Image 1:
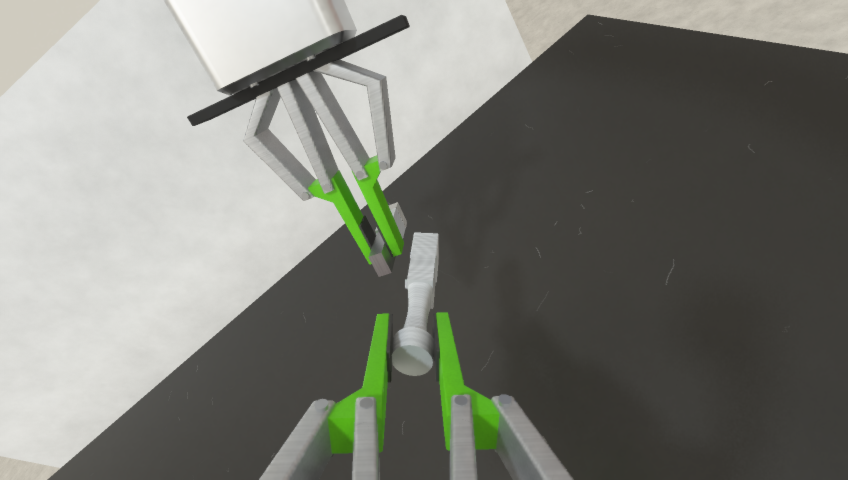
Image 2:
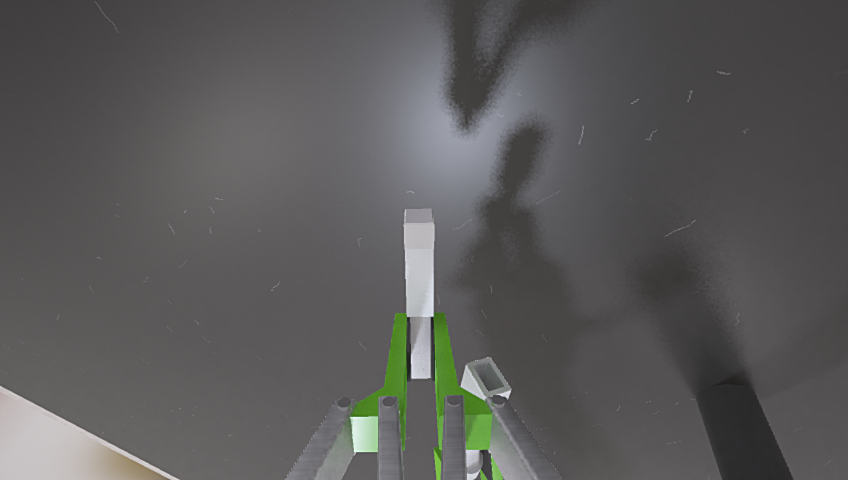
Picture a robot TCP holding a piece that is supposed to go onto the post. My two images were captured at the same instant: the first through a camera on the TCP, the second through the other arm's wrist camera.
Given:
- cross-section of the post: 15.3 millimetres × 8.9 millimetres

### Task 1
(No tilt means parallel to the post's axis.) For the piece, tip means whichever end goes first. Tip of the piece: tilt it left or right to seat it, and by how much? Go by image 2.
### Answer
Left by 7.3°
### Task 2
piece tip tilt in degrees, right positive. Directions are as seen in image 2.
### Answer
7.3
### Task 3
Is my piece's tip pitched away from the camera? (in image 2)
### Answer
No.
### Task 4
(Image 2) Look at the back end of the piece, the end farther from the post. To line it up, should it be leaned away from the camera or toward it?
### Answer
Toward it
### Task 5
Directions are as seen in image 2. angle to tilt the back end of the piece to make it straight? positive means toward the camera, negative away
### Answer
+10.5°
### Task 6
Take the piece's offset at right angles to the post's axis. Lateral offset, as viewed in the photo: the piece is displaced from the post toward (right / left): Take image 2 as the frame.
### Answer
Right
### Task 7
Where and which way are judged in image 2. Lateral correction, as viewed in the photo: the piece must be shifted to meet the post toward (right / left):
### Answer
Left
